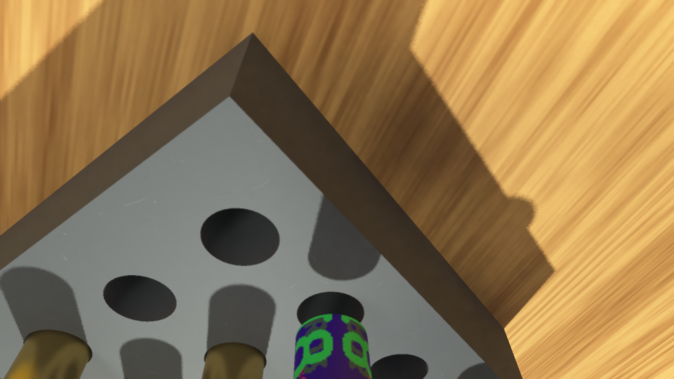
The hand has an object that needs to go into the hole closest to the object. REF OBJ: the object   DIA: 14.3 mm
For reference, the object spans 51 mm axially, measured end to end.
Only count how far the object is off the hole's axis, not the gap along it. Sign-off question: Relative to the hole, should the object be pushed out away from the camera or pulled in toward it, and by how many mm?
Out away from the camera, 6.4 mm
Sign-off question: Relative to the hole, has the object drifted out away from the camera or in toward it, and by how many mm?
In toward the camera, 6.4 mm
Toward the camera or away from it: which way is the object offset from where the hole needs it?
Toward
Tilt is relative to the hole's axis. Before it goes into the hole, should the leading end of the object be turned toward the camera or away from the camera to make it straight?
toward
